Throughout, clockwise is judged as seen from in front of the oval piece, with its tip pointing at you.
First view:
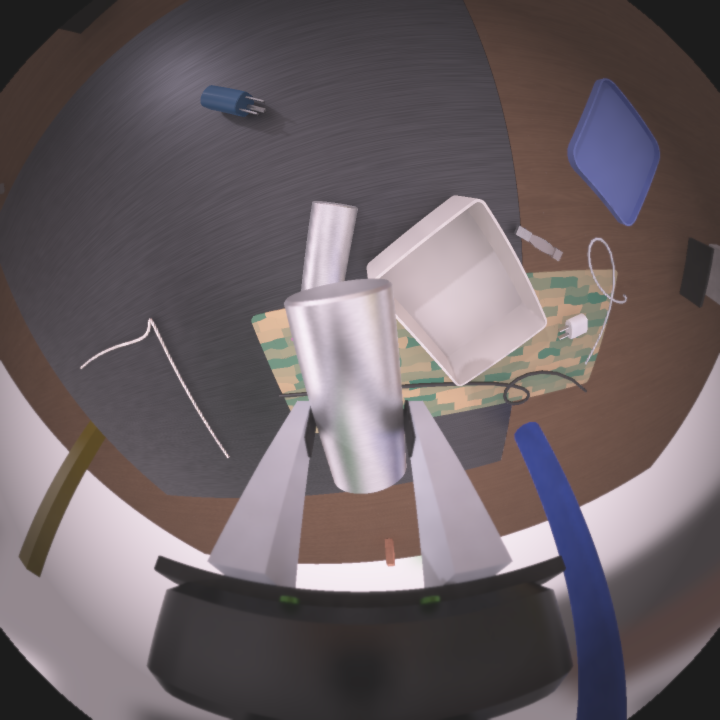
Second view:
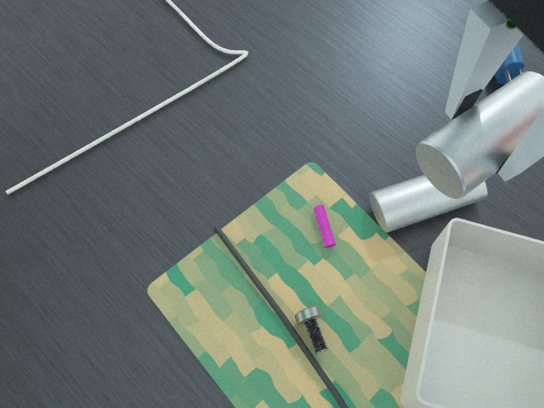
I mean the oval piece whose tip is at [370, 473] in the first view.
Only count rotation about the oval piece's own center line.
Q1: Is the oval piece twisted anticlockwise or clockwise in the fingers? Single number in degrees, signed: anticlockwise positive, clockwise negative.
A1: -11
